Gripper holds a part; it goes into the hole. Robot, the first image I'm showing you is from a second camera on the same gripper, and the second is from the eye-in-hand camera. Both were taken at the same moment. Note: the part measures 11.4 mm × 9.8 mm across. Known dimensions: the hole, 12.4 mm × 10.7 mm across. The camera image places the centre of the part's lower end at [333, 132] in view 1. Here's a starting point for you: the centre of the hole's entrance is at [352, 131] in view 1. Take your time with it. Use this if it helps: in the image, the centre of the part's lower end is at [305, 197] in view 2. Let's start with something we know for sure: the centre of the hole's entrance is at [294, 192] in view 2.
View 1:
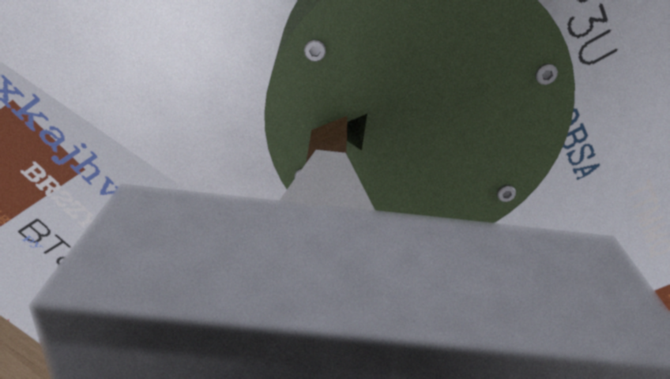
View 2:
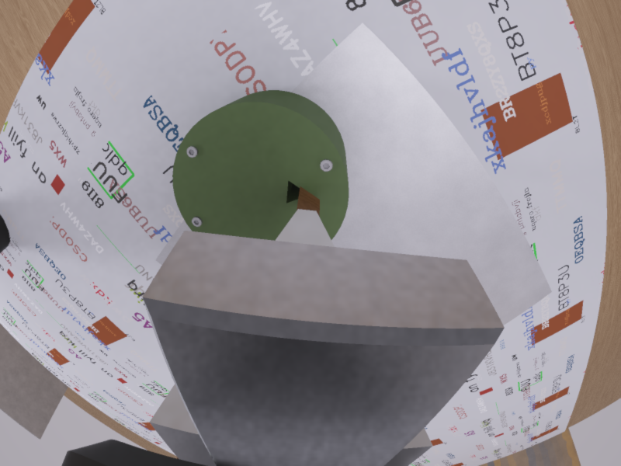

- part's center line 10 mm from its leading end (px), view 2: [305, 207]
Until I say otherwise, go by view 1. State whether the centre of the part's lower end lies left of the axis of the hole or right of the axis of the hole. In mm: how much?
left, 5.6 mm
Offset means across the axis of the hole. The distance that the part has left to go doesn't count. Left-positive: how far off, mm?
5.6 mm
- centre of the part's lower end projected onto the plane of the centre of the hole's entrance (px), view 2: [306, 195]
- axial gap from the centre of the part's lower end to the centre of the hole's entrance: 2.9 mm
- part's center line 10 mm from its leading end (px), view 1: [332, 147]
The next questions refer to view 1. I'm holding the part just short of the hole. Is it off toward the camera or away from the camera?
It's off toward the camera.
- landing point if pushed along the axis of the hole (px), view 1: [333, 128]
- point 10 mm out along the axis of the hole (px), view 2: [291, 202]
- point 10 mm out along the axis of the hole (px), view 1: [354, 146]
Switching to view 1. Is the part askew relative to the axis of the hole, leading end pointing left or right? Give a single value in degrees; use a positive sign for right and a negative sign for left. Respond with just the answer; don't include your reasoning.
3
